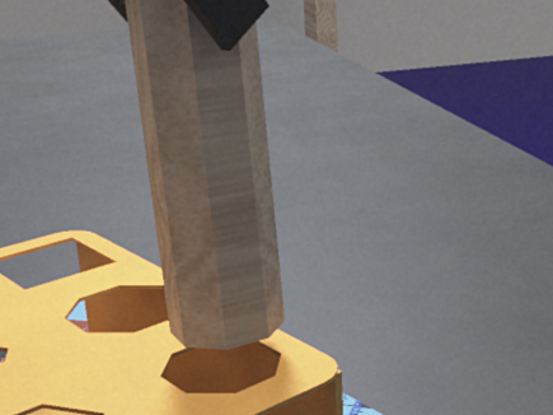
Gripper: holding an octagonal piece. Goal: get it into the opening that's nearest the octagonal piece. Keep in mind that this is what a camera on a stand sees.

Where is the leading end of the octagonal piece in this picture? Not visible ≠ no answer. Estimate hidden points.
(228, 326)
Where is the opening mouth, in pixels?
(222, 364)
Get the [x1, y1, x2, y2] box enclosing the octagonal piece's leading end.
[172, 306, 282, 349]
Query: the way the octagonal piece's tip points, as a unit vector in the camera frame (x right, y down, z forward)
[0.04, 0.95, 0.31]
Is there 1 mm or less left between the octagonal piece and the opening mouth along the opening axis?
no
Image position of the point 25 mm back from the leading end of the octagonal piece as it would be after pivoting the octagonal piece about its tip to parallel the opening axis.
(222, 258)
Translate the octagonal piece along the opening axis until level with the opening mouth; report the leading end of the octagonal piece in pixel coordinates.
(230, 351)
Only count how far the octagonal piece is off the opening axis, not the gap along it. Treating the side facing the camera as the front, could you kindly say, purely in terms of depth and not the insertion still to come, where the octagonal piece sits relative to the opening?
Behind it
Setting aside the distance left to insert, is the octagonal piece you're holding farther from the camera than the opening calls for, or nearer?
Farther
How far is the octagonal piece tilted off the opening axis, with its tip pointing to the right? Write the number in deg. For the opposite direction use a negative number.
2
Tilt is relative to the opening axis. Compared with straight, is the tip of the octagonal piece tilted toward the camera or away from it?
The tip is tilted 4° toward the camera.
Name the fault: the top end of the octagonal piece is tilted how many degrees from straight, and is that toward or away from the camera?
4 degrees away from the camera
